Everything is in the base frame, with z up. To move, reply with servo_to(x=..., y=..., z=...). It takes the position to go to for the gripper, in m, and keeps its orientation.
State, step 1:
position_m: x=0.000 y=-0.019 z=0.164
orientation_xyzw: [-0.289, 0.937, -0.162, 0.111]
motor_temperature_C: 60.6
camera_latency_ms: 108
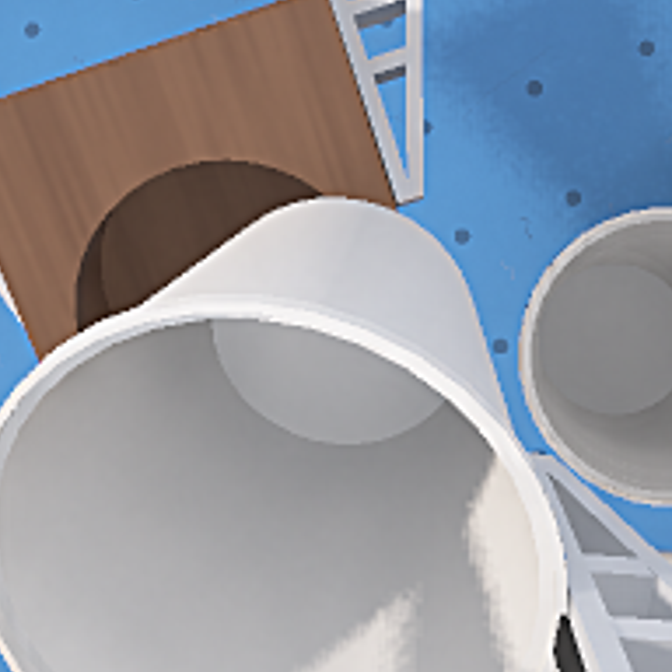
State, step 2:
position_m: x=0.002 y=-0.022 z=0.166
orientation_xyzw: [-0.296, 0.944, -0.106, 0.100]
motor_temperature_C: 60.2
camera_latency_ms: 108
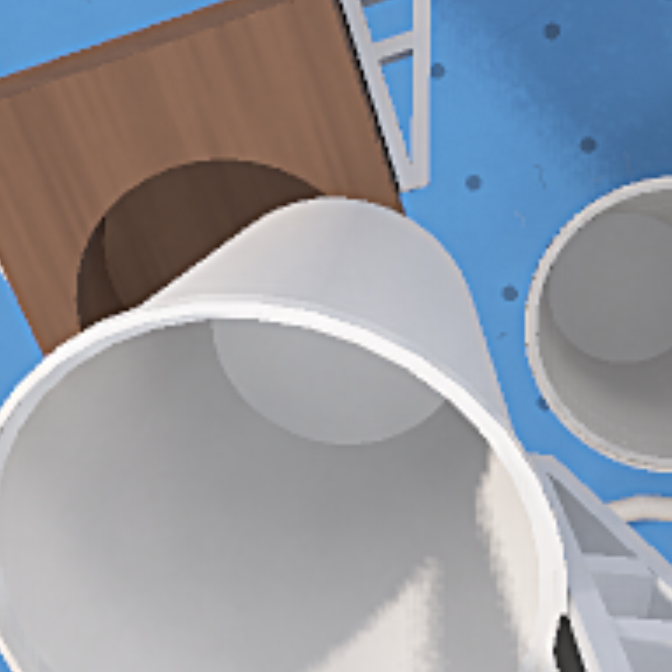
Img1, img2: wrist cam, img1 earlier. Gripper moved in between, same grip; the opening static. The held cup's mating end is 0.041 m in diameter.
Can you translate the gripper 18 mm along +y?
servo_to(x=0.002, y=-0.004, z=0.166)
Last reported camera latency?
108 ms
